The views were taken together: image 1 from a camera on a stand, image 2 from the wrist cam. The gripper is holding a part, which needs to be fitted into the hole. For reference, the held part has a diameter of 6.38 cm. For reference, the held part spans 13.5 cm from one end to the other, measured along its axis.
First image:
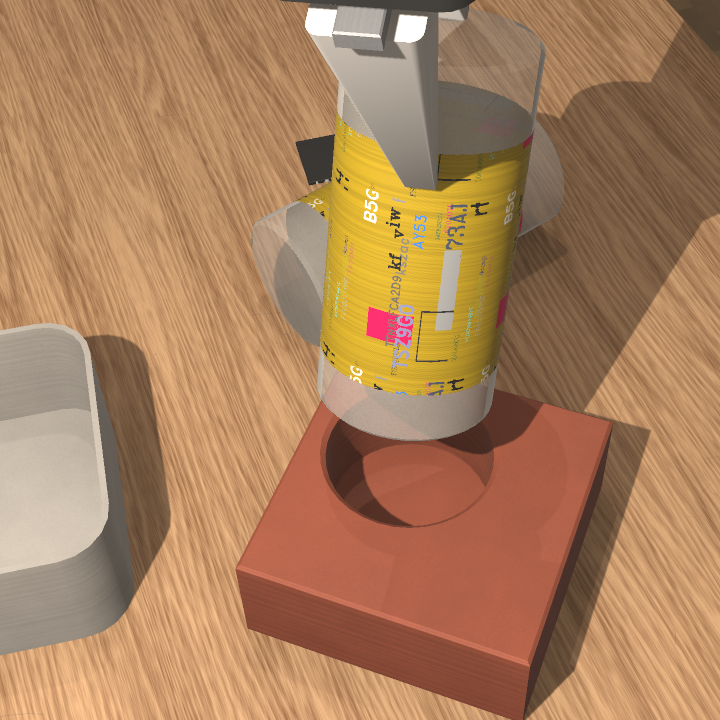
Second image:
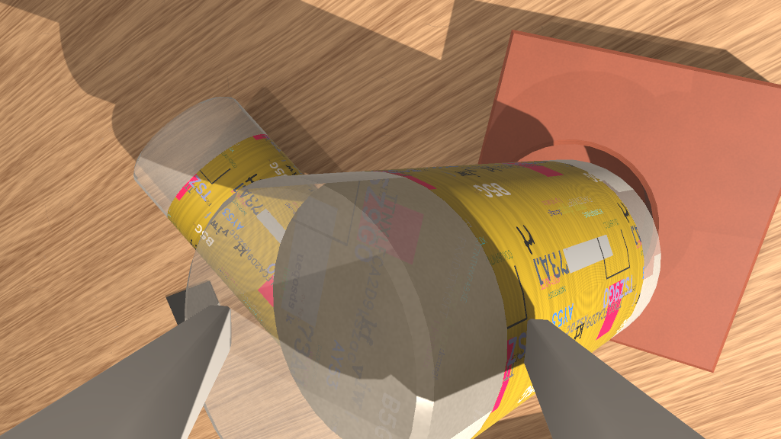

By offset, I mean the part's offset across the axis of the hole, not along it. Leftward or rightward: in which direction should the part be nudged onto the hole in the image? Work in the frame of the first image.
Rightward
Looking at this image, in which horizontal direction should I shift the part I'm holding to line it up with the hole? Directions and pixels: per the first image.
To the right.
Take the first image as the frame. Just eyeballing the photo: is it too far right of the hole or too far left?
It's too far left.
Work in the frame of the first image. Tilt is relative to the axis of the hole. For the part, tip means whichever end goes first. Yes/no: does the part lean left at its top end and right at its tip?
no
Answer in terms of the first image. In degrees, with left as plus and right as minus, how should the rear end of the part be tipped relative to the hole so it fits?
+6°
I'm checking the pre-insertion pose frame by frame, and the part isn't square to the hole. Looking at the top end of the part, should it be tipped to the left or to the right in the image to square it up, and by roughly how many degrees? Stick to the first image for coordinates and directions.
To the left, about 6°
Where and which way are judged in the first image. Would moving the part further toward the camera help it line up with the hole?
No
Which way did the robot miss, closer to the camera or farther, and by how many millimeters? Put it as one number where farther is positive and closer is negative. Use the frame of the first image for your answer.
-1.3 mm
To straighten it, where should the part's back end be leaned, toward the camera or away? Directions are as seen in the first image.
It should be leaned toward the camera.
